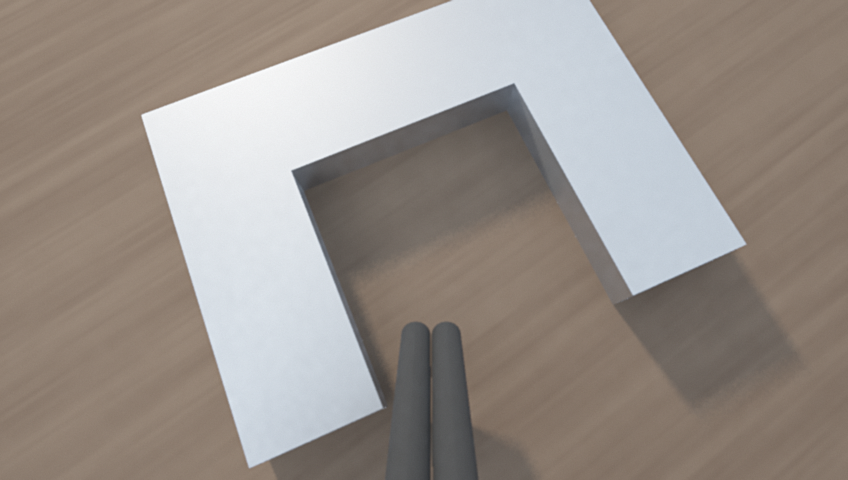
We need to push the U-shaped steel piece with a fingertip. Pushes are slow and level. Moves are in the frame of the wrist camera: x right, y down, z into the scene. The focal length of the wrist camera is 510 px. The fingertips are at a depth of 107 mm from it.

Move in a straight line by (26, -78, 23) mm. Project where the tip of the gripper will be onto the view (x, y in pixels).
(530, 37)

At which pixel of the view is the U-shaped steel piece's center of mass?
(417, 162)

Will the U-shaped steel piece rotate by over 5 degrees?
Yes.

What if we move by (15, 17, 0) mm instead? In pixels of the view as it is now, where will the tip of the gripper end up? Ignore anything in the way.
(504, 447)

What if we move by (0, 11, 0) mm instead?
(431, 418)

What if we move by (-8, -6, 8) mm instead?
(393, 328)

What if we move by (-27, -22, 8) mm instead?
(312, 259)

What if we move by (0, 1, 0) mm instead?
(431, 370)
